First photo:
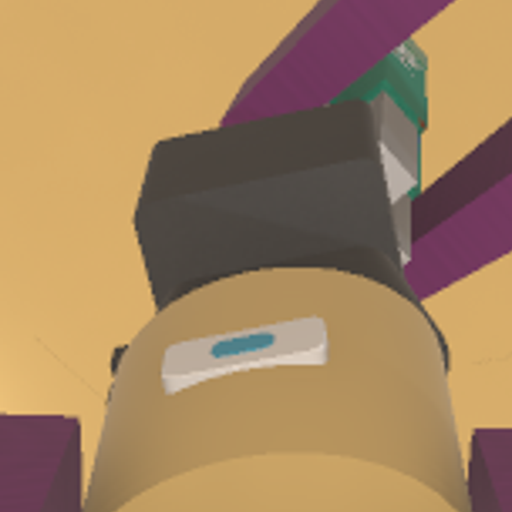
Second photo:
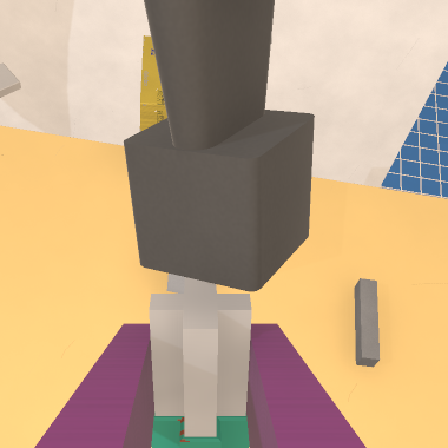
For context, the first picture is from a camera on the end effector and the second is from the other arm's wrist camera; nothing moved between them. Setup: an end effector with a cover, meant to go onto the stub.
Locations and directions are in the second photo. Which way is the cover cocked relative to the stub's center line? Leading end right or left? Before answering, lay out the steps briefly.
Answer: Leading end at [226, 250]
30 mm back along its center line: [219, 91]
If it were straight, that would be at [230, 89]
The difference has a component of 10.9 px left
At about 5.85 px/mm, that's 10.9 / 5.85 = 1.9 mm
Its back end leans asin(1.9 / 30) = 4° that way, so its leading end points right
=> right

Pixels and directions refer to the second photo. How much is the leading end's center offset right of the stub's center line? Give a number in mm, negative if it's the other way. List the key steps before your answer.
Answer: Leading end at [226, 250], stub at [200, 301]
Gap along the axis ≈ 10.0 mm
Pushed straight on, it lands at [225, 294]
Its miss has a component of 24.6 px right
Scale that way ≈ 4.82 px/mm
Offset = 24.6 / 4.82 = 5.1 mm
=> +5.1

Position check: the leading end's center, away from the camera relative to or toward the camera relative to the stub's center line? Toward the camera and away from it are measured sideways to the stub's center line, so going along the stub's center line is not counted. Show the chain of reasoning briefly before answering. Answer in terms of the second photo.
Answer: The second photo: leading end at [226, 250], stub at [200, 301]
The first photo: leading end at [281, 225], stub at [334, 216]
Let g be the gap along the axis, d the offset away from the second photo's camera, and s the offset to the right in the second photo
s ≈ 5.1 mm
In the second photo it looks 10.2 mm out along the axis: 0.86 g + 0.5 d - 0.01 s = 10.2
In the first photo it looks -5.9 mm across the axis (right is positive): -0.67 d - 0.74 s = -5.9
Solving: g = 10.1 mm, d = 3.2 mm
=> away

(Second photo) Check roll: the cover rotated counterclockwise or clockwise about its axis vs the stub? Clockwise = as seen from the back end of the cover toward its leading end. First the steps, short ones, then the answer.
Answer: Across its leading end, its midline runs from [171, 239] to [286, 262]
Matched to the stub, that would run from [161, 254] to [291, 246]
So it's rolled about 30° clockwise
=> clockwise

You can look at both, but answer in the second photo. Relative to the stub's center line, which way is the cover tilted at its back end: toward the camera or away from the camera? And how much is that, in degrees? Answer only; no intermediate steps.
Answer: toward, 1°

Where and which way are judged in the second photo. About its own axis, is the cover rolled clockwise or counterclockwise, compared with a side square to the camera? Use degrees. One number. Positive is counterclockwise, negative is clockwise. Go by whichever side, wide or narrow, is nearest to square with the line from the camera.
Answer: -29
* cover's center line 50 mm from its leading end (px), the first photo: [276, 399]
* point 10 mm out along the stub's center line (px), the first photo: [330, 240]
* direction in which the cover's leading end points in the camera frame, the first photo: [0.02, -0.46, 0.89]
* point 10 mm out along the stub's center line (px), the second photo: [200, 257]
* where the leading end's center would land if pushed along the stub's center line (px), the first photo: [287, 201]

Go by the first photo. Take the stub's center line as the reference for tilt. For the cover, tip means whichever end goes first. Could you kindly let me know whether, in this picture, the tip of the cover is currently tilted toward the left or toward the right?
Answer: The tip is tilted toward the left.

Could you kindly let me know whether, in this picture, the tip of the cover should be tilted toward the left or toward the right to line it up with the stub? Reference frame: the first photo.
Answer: The tip should be tilted toward the right.

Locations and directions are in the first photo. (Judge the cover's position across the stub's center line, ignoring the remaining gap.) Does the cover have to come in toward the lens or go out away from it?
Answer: out
